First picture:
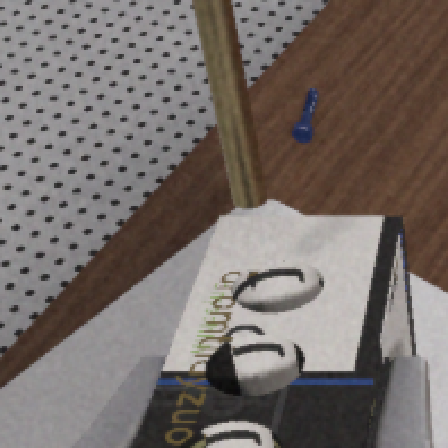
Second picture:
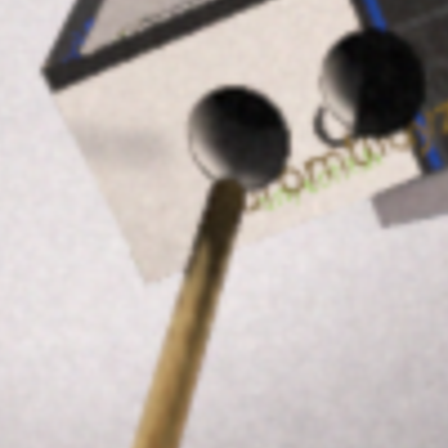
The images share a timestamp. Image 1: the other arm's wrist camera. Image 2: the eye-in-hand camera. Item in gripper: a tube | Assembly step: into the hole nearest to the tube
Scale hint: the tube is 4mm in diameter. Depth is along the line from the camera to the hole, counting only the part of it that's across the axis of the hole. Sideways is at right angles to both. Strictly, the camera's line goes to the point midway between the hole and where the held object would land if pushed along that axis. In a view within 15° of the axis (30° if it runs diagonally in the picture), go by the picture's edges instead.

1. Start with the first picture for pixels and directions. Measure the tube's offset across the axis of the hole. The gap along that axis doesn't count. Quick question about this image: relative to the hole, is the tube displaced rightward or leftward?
It's displaced leftward.
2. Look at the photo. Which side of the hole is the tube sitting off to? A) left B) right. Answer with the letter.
A
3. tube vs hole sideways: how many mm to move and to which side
1 mm, right
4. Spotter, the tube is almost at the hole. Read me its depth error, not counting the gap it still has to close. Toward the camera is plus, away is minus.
-1 mm
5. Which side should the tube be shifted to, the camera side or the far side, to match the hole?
The camera side, 1 mm.
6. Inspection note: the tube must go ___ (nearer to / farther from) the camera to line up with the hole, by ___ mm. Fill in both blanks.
Nearer to, 1 mm
